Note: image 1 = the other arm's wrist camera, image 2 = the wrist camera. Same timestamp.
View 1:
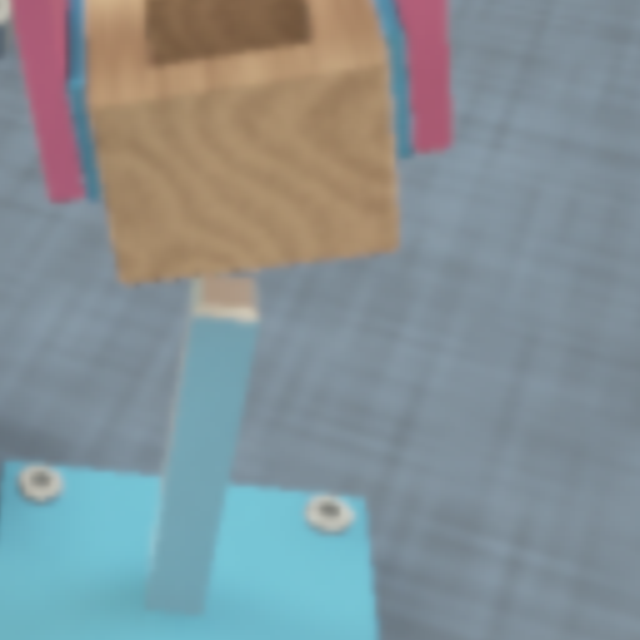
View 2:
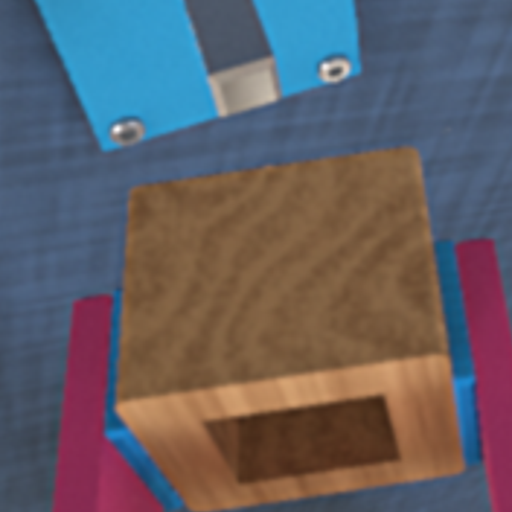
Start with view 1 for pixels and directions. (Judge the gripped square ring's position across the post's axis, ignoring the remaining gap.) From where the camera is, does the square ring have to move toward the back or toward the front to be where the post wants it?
back

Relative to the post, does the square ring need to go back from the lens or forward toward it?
Back from the lens, 4.7 mm.

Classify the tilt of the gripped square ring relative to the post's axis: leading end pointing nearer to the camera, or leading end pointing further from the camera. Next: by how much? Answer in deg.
0 degrees

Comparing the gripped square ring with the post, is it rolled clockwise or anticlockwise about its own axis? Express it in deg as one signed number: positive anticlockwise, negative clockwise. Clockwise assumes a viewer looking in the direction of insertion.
3

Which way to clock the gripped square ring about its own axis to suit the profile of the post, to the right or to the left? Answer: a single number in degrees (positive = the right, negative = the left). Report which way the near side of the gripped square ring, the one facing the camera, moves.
-3

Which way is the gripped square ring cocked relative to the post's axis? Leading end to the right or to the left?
right
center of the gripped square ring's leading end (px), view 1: (248, 195)
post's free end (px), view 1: (227, 291)
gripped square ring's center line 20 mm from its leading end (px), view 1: (227, 28)
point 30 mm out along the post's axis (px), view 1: (266, 64)
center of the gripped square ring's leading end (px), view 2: (296, 239)
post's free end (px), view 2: (248, 92)
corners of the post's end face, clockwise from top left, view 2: (219, 84), (269, 69), (276, 100), (227, 115)
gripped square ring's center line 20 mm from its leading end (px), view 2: (306, 427)
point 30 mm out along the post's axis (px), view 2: (332, 333)
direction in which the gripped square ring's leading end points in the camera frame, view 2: [-0.12, -0.75, 0.65]
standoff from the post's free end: 16.6 mm
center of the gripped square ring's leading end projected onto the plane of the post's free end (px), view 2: (254, 117)
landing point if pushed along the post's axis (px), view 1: (227, 317)
